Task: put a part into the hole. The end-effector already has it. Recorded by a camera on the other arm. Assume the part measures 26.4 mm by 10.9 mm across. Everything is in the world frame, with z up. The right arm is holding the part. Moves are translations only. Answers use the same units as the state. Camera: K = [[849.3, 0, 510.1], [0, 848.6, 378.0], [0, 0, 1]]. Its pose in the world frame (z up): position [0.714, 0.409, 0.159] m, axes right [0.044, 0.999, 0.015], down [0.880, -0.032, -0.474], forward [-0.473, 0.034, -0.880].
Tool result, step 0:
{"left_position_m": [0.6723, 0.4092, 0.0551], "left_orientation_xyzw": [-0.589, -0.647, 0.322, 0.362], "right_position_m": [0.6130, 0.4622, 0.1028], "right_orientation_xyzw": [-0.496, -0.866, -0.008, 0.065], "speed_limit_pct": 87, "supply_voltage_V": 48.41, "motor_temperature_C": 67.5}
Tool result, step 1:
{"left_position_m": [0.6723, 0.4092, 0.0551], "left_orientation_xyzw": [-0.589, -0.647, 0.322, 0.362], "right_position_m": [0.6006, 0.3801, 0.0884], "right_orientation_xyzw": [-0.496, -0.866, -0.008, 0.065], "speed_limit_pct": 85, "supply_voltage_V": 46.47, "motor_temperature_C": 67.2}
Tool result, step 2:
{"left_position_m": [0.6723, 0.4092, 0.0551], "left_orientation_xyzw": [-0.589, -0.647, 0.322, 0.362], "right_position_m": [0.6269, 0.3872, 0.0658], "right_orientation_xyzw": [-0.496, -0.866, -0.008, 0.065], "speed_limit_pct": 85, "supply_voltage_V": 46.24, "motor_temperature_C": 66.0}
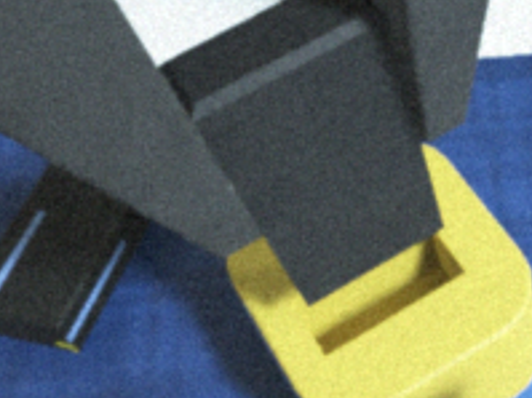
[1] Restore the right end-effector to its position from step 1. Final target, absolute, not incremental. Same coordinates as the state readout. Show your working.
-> Now at [0.6269, 0.3872, 0.0658]
Move by [-0.0263, -0.0071, 0.0226]
x: 0.6269 - 0.0263 = 0.6006
y: 0.3872 - 0.0071 = 0.3801
z: 0.0658 + 0.0226 = 0.0884
Final answer: [0.6006, 0.3801, 0.0884]
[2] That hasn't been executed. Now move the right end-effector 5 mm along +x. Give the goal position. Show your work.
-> Now at [0.6269, 0.3872, 0.0658]
Move by [0.0050, 0.0000, 0.0000]
x: 0.6269 + 0.0050 = 0.6319
y: 0.3872 + 0.0000 = 0.3872
z: 0.0658 + 0.0000 = 0.0658
Final answer: [0.6319, 0.3872, 0.0658]
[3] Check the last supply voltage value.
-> 46.24 V
